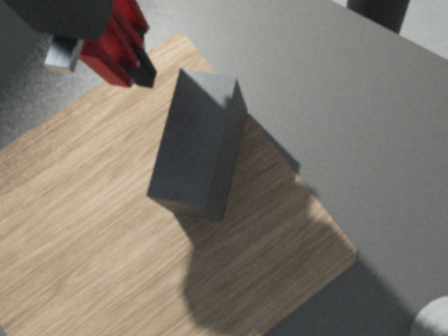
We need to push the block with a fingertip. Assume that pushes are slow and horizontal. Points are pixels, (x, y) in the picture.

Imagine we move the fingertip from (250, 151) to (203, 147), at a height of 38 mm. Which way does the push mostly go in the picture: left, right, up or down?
left

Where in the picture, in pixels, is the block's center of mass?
(202, 149)

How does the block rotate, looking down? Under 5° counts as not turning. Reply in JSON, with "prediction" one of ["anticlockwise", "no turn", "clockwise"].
{"prediction": "no turn"}
